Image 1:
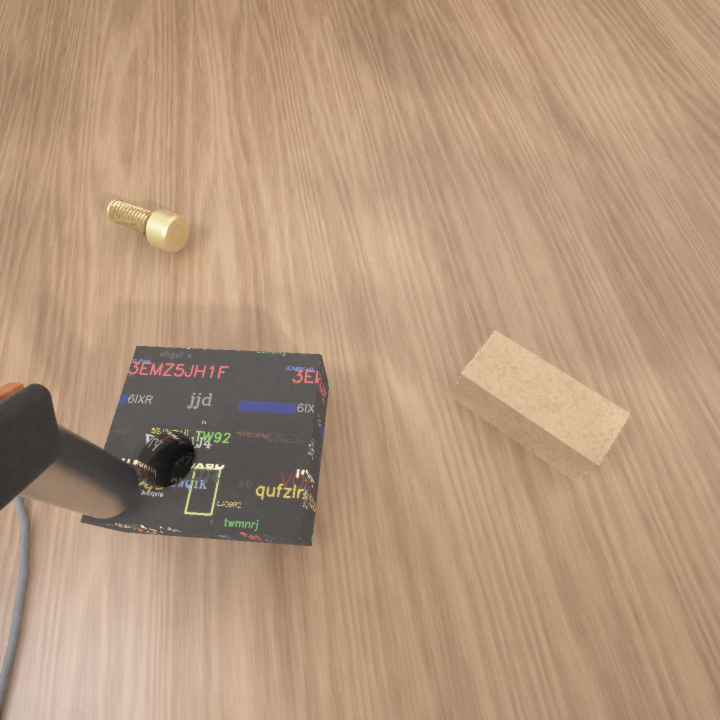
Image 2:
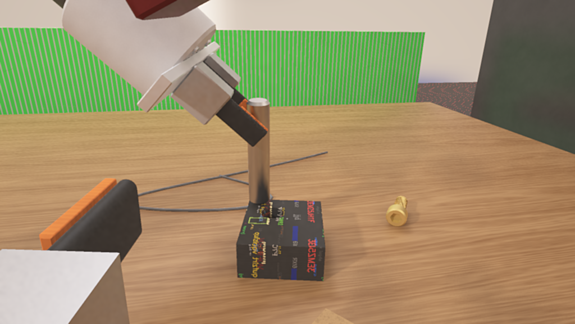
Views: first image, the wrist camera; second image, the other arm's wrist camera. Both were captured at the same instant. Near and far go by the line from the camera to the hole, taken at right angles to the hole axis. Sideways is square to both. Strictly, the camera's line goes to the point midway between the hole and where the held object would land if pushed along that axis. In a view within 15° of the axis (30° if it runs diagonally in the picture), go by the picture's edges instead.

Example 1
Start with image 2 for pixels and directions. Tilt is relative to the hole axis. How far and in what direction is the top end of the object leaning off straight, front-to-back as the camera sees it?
3° toward the camera
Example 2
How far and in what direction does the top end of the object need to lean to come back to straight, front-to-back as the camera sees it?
3° away from the camera
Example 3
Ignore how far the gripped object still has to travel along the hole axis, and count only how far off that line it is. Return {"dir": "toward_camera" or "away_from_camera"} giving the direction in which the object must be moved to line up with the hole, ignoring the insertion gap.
{"dir": "toward_camera"}
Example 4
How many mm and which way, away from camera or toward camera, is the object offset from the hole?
11.2 mm away from the camera.
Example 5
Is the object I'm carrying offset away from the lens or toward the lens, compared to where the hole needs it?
It's offset away from the lens.
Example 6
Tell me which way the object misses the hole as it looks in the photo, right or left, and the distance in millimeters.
Left, 9.0 millimeters
